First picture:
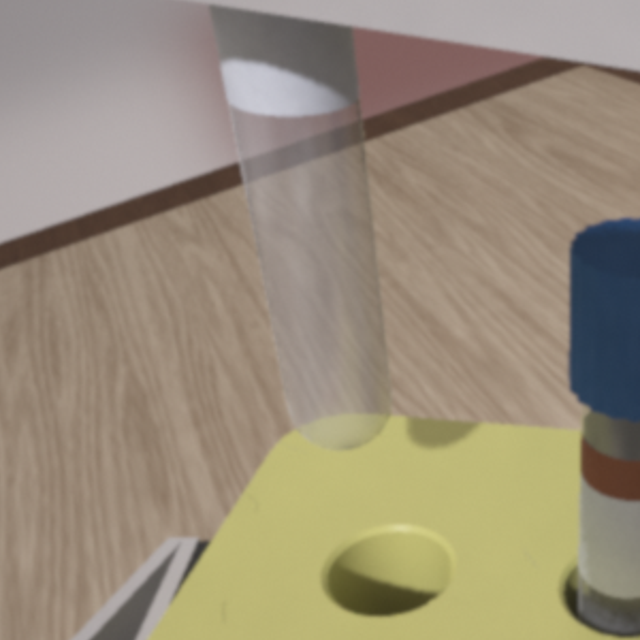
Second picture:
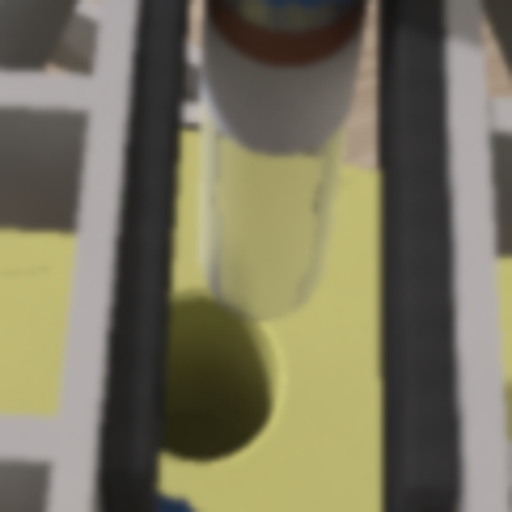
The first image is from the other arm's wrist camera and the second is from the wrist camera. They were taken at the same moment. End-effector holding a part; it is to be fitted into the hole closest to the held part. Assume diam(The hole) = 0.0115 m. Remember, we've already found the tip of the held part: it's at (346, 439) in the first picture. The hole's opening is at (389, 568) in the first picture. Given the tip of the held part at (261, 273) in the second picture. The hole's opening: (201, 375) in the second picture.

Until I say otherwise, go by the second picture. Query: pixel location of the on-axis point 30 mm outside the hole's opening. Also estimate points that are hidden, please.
(219, 213)
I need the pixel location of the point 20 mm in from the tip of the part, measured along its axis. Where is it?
(271, 156)
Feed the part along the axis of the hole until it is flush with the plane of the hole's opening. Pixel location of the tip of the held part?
(251, 335)
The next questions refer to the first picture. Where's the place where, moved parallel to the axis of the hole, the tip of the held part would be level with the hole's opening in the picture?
(363, 543)
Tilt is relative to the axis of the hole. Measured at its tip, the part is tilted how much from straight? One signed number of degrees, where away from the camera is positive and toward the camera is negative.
+2°
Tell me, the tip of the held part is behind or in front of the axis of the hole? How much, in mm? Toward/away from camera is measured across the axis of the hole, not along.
Behind, 4.1 mm
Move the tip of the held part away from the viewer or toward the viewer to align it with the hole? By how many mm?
Toward, 4.1 mm
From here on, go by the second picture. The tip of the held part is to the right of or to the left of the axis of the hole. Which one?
Right
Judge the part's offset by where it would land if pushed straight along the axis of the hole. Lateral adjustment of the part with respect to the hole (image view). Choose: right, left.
Left
